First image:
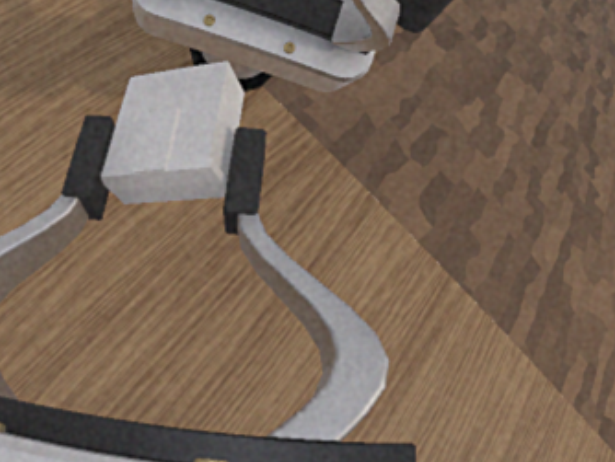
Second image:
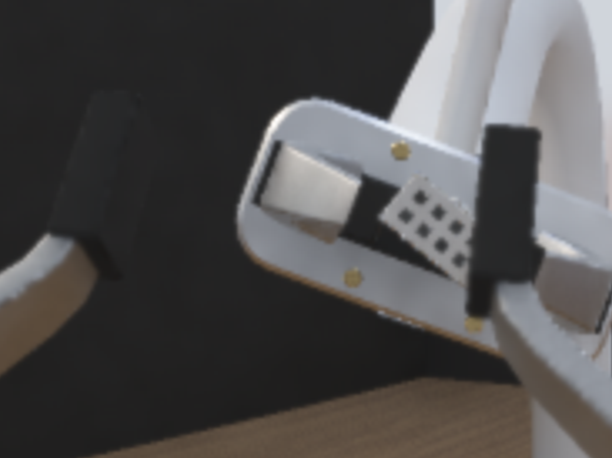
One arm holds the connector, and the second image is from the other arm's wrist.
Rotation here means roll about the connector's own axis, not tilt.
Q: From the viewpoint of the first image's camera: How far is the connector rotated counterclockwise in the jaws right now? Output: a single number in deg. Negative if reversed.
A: 19
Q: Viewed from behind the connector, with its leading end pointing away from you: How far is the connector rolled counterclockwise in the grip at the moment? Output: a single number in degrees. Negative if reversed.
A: 19
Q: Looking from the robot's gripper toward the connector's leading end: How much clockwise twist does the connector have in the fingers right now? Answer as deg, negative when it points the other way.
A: -19
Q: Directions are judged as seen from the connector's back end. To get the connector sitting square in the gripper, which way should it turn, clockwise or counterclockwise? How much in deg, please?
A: 19° clockwise
